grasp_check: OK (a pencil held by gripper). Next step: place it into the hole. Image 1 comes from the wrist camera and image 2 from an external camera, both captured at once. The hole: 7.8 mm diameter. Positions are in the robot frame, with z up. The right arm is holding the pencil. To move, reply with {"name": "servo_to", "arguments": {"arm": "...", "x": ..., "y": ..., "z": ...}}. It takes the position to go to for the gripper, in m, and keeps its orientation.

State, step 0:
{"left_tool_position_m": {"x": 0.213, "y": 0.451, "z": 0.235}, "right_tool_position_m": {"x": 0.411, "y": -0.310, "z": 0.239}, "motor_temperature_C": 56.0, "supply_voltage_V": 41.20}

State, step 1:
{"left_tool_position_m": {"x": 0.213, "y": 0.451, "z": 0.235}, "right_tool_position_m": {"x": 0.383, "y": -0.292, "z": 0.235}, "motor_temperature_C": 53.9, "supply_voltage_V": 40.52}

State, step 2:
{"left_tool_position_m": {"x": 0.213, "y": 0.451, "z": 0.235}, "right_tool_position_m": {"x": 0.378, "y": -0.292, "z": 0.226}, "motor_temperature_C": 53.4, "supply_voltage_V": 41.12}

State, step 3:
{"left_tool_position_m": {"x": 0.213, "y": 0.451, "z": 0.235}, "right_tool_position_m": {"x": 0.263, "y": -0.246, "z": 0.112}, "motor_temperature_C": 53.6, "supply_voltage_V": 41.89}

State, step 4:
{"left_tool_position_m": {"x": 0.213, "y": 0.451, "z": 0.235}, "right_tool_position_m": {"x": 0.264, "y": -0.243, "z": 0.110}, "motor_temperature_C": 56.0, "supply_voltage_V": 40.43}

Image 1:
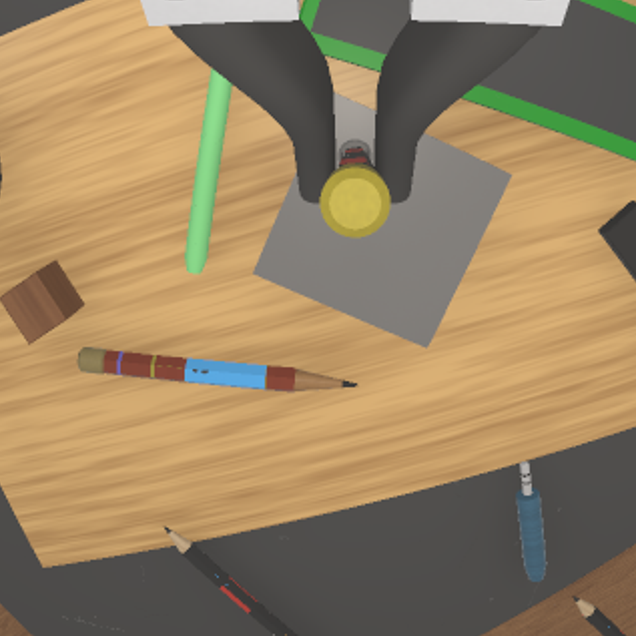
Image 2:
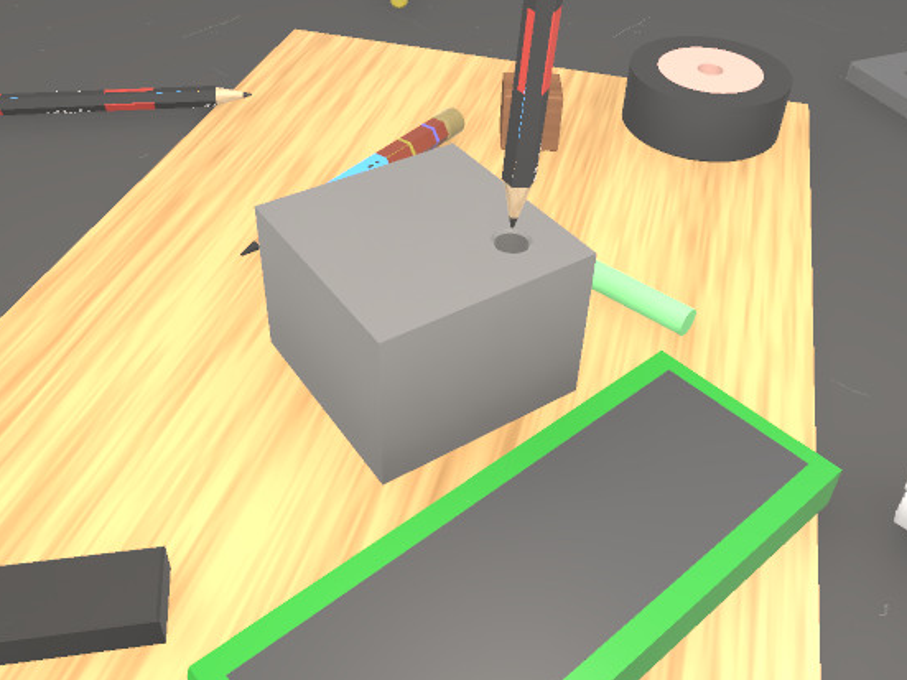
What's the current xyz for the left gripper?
{"x": 0.213, "y": 0.451, "z": 0.235}

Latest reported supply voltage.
40.43 V
